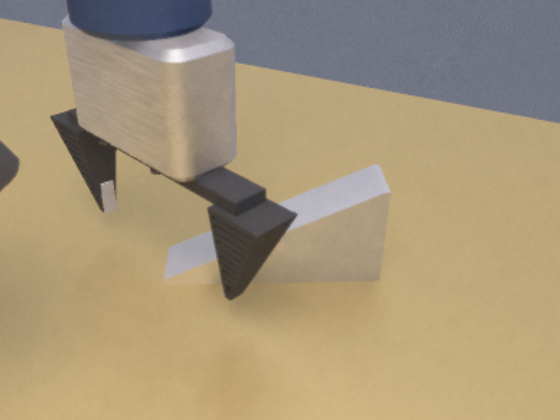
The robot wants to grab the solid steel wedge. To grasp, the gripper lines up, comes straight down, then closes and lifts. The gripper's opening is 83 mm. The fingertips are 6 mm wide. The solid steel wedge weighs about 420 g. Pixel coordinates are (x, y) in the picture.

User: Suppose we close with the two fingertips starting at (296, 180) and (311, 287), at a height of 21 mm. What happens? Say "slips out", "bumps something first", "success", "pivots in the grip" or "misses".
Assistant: success
